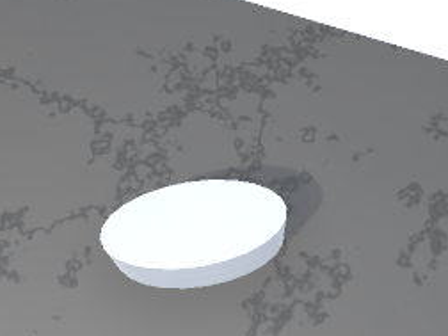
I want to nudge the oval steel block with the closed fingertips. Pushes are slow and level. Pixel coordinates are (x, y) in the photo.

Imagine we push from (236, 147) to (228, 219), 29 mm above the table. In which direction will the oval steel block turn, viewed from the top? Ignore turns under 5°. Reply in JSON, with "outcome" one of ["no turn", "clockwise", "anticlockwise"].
{"outcome": "clockwise"}
